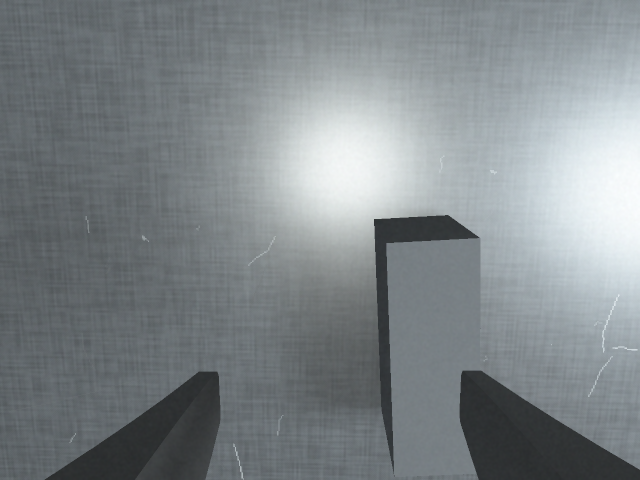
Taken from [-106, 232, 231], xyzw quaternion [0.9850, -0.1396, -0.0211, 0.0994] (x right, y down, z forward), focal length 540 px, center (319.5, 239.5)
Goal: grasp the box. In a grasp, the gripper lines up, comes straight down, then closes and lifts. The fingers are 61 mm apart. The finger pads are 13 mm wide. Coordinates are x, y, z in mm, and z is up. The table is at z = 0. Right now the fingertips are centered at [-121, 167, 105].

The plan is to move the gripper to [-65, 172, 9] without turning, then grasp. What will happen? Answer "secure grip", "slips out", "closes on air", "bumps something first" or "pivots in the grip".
bumps something first

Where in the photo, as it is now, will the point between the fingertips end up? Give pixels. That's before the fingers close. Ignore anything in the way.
[461, 241]
